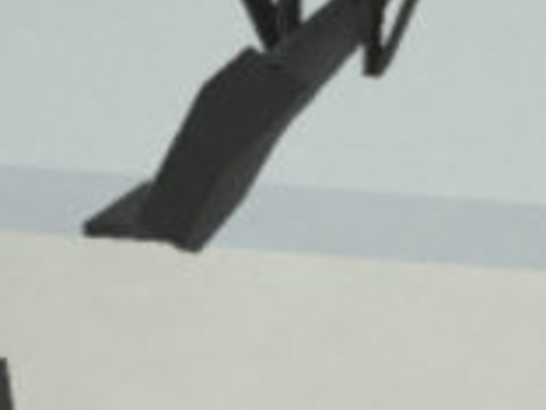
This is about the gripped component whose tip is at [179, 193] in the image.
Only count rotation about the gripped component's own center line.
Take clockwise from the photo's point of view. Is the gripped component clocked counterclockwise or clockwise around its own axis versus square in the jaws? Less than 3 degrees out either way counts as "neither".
Clockwise
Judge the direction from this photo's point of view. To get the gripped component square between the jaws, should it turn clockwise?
No
